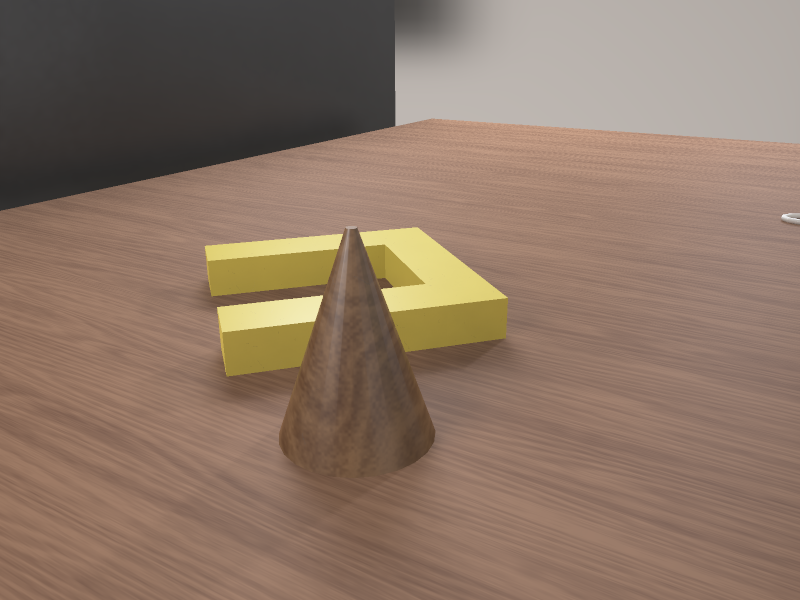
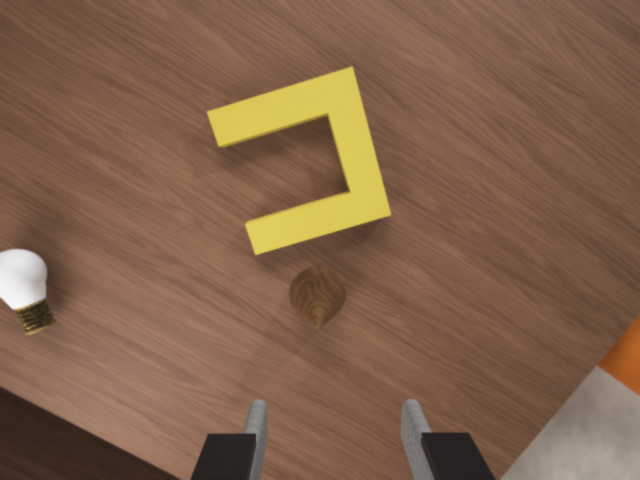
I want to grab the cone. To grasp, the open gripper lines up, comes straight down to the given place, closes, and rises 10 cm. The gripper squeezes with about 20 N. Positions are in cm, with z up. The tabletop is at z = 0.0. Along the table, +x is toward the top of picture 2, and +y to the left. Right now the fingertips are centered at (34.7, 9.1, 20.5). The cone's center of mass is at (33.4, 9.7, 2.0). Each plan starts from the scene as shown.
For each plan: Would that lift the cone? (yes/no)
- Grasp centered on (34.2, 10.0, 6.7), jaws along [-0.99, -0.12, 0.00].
yes
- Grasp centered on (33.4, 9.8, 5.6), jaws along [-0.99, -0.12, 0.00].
yes
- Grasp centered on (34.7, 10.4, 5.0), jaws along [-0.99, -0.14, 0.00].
yes
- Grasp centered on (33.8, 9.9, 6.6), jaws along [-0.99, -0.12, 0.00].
yes
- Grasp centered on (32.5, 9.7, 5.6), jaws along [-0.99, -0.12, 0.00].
yes
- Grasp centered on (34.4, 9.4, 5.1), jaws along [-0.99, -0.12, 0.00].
yes
